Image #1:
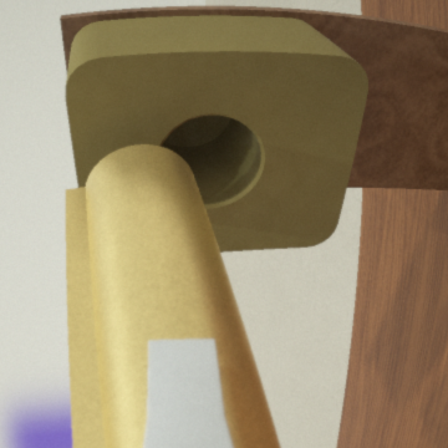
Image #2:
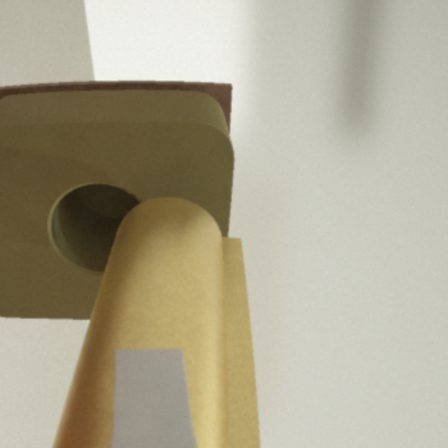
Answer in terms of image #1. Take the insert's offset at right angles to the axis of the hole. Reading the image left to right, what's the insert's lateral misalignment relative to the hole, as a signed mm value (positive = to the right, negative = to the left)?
-23.1 mm

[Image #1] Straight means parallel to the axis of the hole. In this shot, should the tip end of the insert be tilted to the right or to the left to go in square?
It should be tilted to the right.

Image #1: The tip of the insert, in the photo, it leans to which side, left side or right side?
left

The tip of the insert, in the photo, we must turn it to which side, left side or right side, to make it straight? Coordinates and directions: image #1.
right

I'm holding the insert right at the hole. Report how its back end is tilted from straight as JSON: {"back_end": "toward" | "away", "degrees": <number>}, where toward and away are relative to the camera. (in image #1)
{"back_end": "away", "degrees": 1.9}

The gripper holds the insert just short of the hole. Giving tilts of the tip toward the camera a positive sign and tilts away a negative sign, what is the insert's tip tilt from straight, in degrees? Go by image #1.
+1.9°

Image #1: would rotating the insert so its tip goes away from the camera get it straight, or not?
yes
